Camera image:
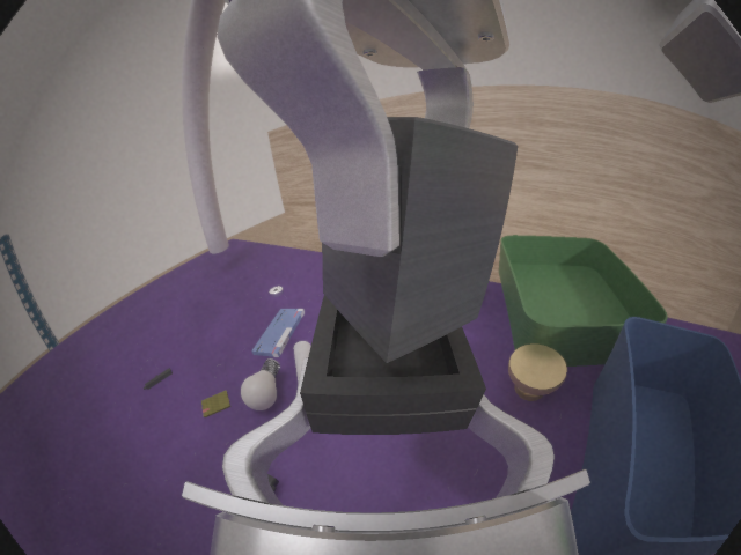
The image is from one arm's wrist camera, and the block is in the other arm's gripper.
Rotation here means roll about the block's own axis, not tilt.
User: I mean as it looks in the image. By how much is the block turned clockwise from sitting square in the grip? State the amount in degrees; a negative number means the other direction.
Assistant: 26.2
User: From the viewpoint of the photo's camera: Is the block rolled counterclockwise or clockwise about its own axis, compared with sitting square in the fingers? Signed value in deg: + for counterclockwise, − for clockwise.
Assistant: -26.2
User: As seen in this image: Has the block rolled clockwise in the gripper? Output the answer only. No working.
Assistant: Yes
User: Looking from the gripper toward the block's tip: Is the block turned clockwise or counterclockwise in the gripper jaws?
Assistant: Clockwise
